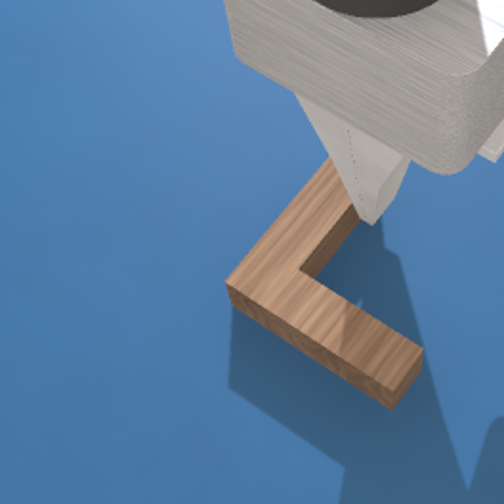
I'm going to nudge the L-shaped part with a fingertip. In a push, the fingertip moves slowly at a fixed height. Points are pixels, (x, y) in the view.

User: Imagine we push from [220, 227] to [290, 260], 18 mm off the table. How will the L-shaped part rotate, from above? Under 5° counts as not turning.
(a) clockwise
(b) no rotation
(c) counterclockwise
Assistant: b
